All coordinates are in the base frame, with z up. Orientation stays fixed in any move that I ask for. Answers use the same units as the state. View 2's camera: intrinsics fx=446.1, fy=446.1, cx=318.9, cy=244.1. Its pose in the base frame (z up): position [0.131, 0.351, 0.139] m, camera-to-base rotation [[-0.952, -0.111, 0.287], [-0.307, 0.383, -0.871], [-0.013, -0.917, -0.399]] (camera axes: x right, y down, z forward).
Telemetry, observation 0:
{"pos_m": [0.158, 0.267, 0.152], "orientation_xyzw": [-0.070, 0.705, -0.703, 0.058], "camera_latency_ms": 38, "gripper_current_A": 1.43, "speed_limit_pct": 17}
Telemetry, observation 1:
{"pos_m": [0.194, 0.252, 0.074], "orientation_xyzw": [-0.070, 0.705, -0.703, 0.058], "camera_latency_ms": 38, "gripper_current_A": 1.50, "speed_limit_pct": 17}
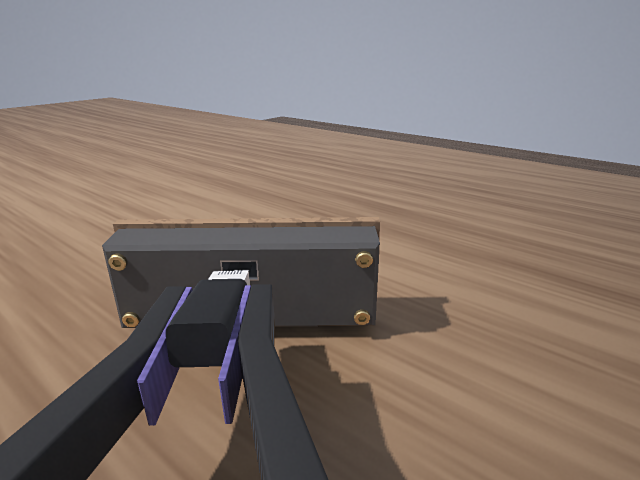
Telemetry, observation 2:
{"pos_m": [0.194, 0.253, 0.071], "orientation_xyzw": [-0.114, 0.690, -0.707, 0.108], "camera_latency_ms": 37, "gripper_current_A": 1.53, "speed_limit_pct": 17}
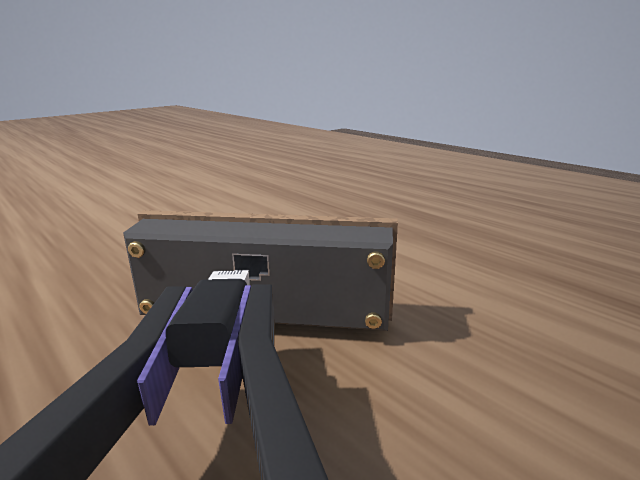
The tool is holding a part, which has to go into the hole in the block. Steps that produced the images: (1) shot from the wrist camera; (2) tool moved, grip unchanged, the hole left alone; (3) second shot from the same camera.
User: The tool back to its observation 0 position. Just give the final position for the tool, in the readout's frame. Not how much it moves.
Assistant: [0.158, 0.267, 0.152]
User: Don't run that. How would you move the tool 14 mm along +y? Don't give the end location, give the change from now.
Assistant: [0.000, 0.014, 0.000]
